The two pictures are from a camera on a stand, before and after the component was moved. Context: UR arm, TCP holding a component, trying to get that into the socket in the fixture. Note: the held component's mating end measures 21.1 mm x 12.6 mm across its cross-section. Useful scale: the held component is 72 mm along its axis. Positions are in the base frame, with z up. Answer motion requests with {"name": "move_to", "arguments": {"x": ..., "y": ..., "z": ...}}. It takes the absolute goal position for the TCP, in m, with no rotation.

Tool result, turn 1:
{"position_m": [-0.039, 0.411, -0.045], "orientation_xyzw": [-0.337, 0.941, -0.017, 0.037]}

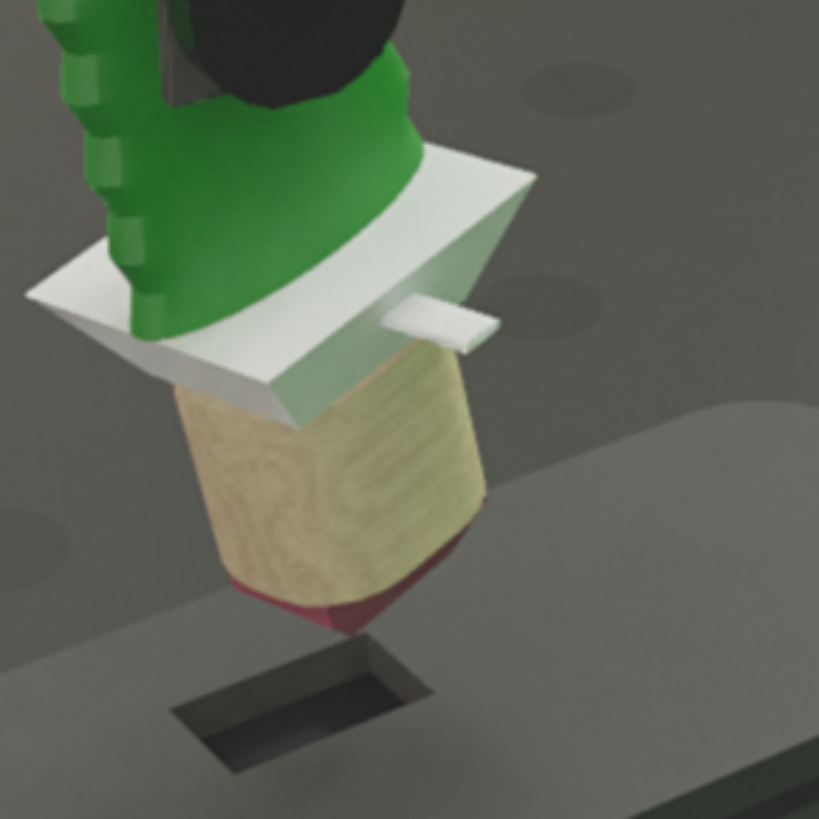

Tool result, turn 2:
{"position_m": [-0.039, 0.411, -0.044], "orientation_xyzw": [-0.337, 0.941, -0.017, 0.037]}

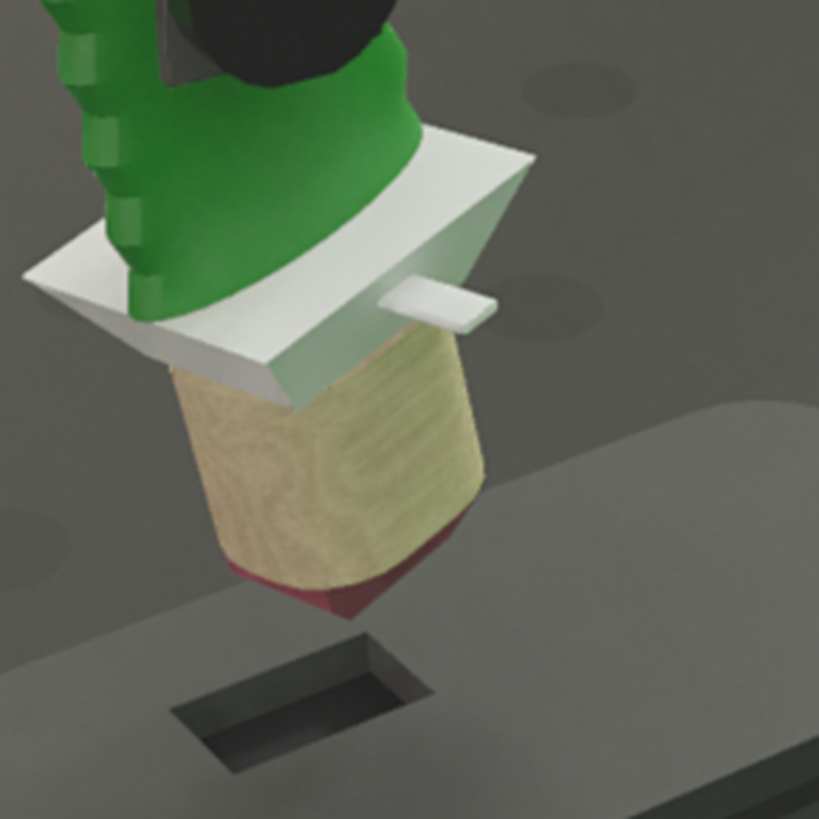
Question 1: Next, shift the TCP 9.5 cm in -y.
{"name": "move_to", "arguments": {"x": -0.039, "y": 0.316, "z": -0.044}}
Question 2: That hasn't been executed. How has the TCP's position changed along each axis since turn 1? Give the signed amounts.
[0.000, 0.000, 0.001]
